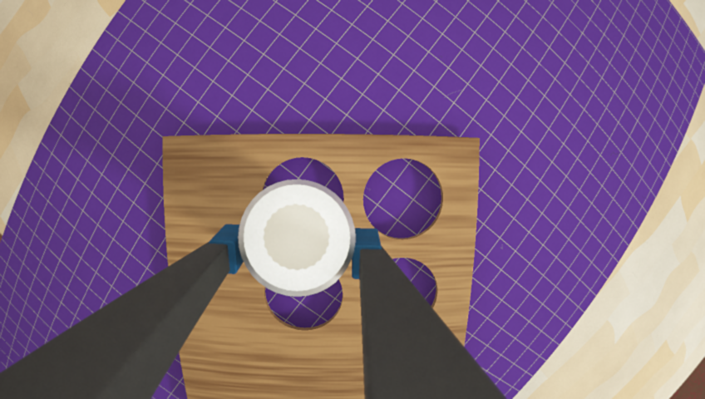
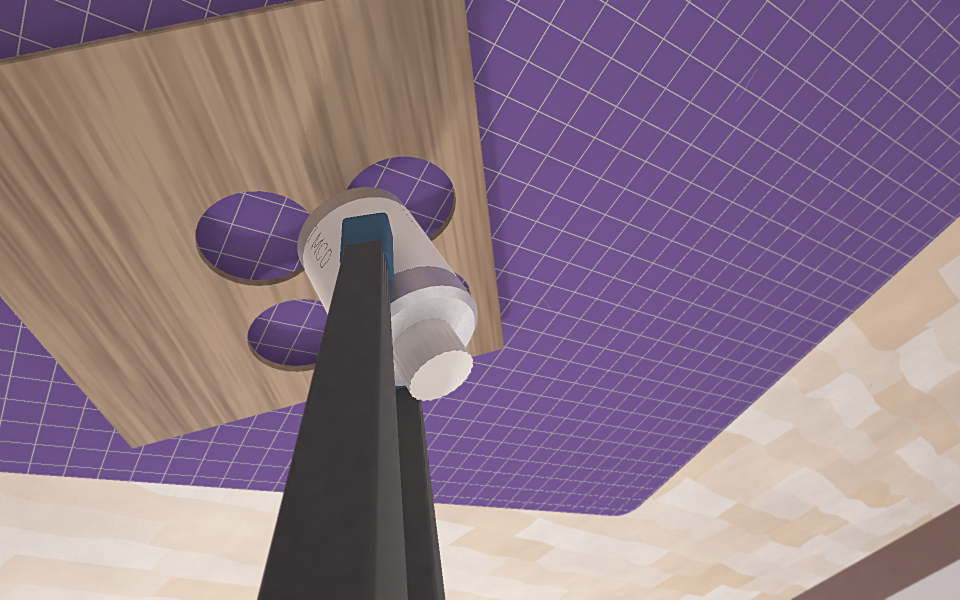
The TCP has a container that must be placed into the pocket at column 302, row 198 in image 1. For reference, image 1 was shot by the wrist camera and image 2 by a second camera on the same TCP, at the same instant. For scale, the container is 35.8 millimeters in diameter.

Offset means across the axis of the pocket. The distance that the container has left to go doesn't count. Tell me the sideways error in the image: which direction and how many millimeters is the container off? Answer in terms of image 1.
Left, 1 mm
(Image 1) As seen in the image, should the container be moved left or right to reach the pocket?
Right
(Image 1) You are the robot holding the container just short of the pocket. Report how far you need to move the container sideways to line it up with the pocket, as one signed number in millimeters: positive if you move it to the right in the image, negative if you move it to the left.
+1 mm
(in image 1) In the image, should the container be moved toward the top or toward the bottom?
Top
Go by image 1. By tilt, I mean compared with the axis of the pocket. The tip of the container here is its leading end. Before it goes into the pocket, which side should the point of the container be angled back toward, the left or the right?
It should be angled back toward the right.
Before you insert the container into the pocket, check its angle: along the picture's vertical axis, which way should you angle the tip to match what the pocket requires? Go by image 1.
Up
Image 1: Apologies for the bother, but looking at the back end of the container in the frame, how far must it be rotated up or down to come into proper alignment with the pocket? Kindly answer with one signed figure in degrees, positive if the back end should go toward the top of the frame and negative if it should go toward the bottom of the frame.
-13°
